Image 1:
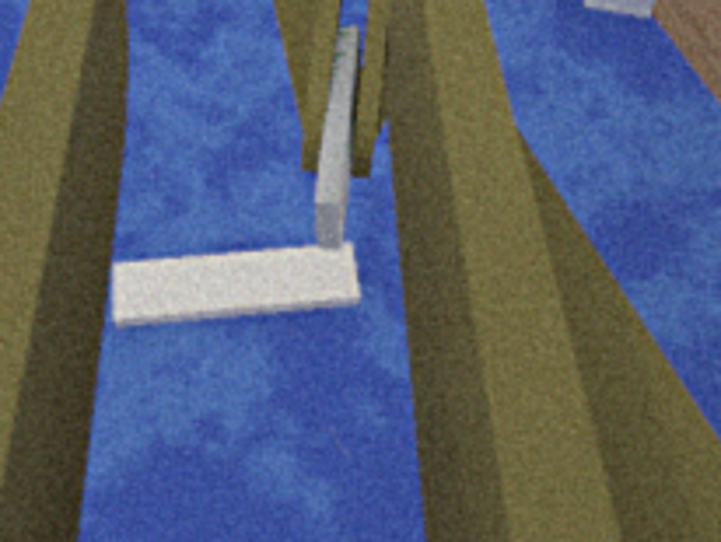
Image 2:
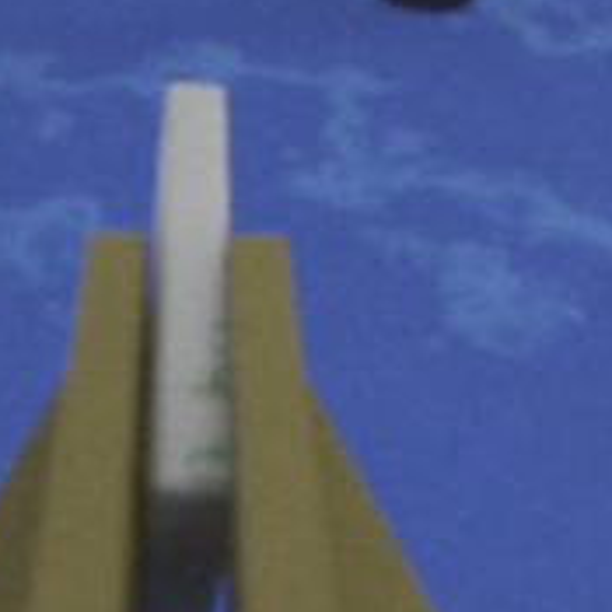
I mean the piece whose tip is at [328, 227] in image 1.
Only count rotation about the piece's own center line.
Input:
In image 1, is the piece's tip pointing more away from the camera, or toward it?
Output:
toward

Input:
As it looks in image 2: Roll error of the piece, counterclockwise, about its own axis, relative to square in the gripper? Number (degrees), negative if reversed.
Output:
-5

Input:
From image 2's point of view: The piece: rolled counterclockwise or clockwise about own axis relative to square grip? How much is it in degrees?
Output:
clockwise, 5°

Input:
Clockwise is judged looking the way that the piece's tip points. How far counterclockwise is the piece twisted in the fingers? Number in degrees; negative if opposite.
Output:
-5
